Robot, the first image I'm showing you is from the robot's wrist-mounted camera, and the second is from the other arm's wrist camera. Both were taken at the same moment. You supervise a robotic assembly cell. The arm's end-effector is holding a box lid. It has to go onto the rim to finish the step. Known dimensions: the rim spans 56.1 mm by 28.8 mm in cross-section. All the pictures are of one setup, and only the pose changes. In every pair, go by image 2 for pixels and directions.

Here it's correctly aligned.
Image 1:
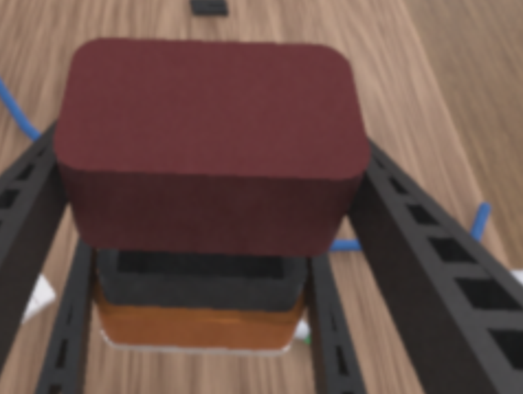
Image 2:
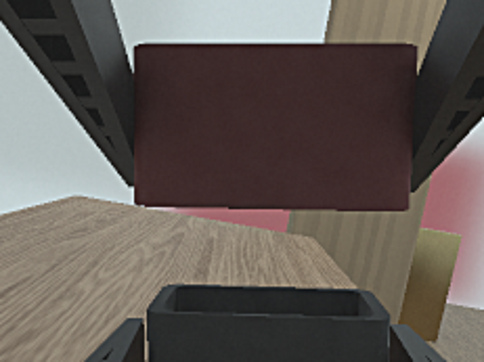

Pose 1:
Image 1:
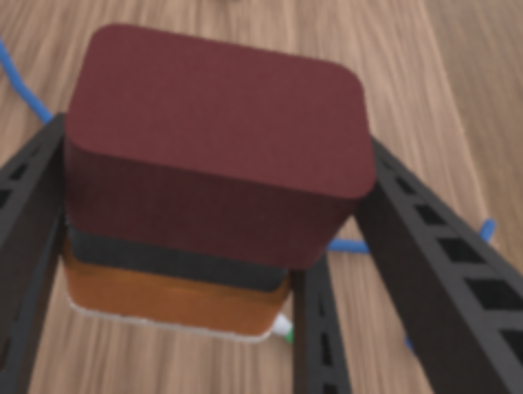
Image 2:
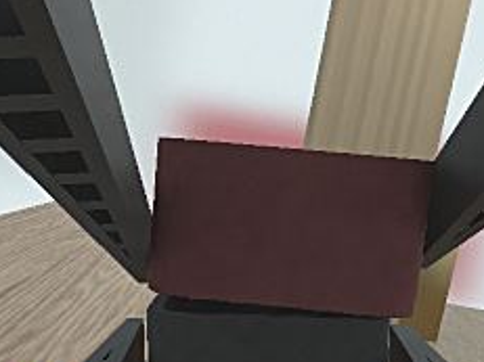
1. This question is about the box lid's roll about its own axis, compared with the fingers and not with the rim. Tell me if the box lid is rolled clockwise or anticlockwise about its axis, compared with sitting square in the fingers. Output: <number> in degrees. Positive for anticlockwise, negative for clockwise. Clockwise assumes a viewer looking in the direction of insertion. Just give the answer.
-5
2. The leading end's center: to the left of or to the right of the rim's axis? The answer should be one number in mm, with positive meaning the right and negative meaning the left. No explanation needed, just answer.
2.5
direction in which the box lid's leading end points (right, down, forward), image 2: [-0.09, 0.99, 0.13]
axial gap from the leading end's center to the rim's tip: 2.8 mm

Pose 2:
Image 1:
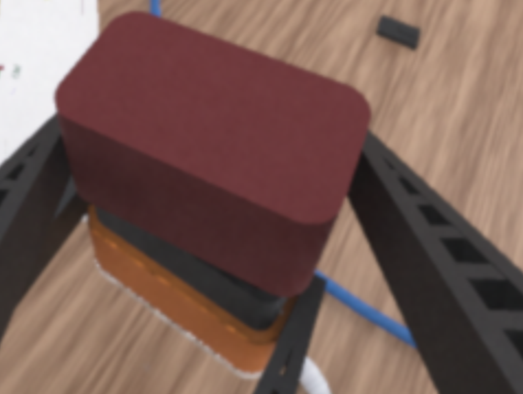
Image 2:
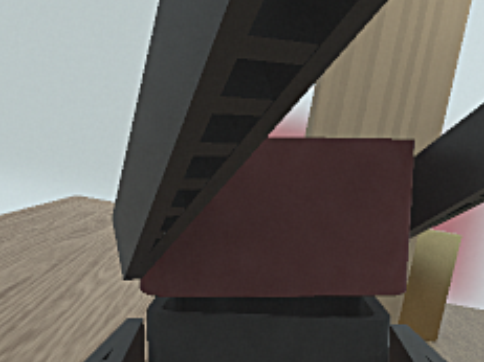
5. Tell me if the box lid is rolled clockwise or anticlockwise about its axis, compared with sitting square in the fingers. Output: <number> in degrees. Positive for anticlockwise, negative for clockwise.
-25
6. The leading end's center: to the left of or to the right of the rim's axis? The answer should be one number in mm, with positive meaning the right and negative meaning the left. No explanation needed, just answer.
0.2
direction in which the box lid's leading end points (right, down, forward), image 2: [-0.01, 0.99, 0.13]
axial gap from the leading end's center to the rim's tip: 5.2 mm

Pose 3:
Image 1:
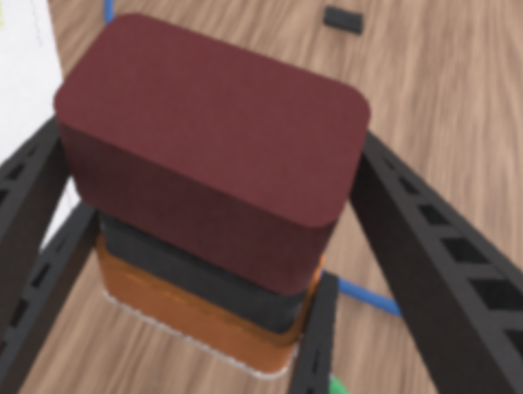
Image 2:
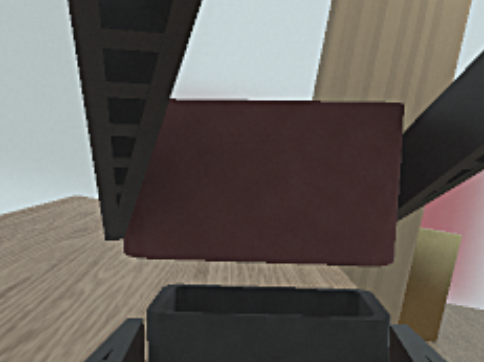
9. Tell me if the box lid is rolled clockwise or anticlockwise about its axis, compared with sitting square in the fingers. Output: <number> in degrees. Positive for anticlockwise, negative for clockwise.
-23
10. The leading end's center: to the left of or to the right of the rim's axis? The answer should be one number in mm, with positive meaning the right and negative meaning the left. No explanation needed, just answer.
-2.6
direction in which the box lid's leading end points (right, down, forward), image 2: [-0.02, 0.99, 0.15]
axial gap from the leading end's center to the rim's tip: 13.0 mm
